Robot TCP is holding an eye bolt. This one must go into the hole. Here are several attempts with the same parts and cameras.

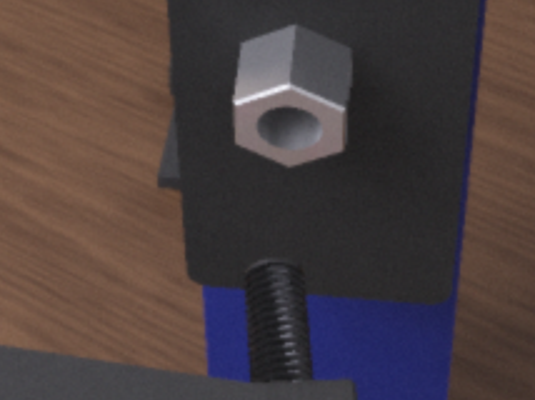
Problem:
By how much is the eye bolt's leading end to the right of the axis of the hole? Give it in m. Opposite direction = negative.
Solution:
0.0002

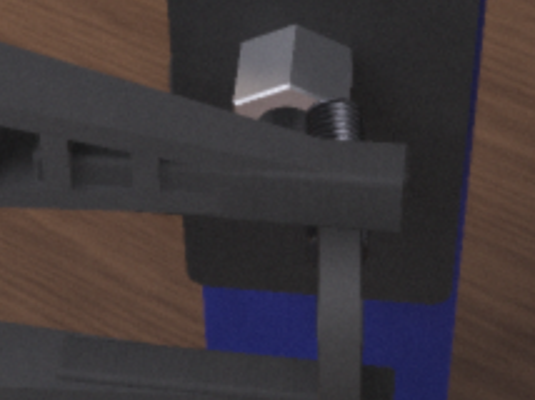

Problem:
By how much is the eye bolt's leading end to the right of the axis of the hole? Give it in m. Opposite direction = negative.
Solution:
0.0058

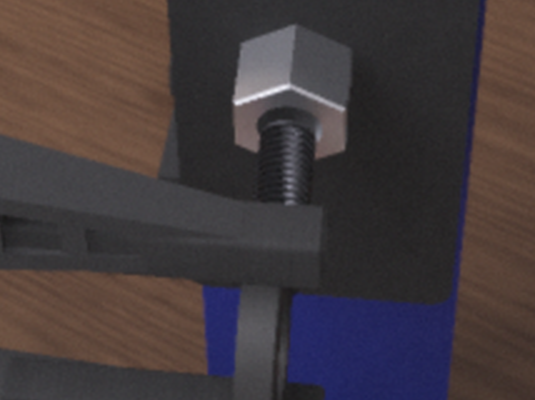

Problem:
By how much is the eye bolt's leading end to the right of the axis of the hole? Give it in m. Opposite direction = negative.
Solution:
0.0000

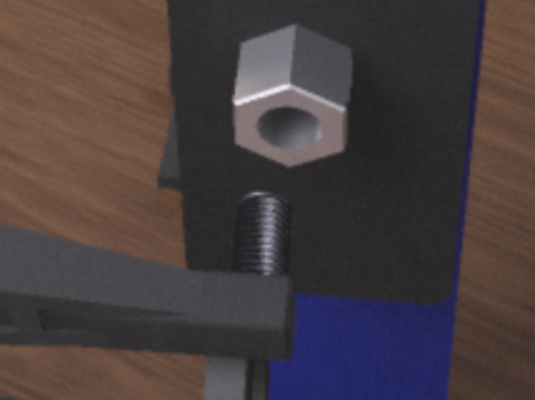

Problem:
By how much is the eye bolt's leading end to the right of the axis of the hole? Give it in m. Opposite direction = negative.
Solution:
-0.0019
